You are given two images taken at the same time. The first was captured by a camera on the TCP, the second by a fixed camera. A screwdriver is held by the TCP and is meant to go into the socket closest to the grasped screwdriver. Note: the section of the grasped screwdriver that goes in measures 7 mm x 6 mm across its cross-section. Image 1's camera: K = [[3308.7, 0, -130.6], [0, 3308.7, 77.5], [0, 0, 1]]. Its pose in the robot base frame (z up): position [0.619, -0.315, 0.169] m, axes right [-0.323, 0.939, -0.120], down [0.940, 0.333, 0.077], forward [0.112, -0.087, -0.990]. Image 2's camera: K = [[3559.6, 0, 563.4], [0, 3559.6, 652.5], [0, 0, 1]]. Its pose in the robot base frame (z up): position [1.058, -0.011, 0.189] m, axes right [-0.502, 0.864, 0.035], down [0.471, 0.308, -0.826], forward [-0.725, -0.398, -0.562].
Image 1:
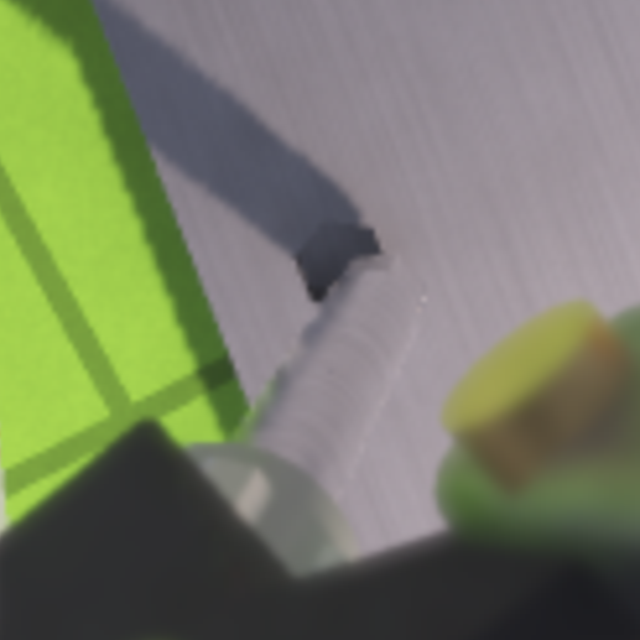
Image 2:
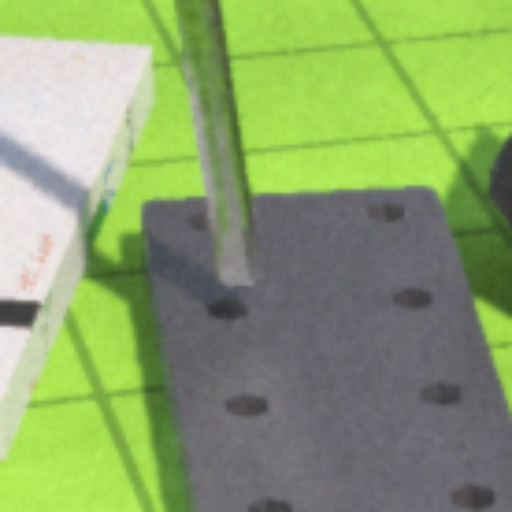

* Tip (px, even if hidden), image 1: (382, 294)
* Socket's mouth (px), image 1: (342, 265)
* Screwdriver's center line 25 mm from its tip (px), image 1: (349, 354)
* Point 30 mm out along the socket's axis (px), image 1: (351, 324)
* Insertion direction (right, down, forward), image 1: [0.12, -0.08, 0.99]
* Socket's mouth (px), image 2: (226, 309)
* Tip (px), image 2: (241, 279)
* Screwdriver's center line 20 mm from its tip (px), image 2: (223, 164)
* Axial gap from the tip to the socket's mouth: 6.5 mm
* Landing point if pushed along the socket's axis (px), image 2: (242, 315)
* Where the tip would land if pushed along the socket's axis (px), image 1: (379, 282)

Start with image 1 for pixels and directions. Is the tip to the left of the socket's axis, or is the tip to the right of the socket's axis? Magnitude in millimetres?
2.9 mm right

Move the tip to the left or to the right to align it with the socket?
Left

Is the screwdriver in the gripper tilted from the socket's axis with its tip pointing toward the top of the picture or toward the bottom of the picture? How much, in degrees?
1° up

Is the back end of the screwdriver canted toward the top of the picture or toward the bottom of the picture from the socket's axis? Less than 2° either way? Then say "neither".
neither

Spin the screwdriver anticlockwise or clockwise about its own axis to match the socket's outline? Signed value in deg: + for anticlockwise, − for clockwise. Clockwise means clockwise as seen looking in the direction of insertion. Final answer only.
-19

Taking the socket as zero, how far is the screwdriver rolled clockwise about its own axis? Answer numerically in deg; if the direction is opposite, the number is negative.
-19

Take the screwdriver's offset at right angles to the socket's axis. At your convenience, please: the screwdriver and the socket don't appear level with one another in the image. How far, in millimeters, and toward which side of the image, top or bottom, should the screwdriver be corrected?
Toward the top, 1.3 mm

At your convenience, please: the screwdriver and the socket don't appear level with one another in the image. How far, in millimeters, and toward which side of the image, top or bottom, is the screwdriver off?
Toward the bottom, 1.3 mm

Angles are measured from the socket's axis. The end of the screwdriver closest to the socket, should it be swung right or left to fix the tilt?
It should be swung left.

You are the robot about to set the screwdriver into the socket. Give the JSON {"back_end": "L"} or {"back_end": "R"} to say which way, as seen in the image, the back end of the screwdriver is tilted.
{"back_end": "L"}
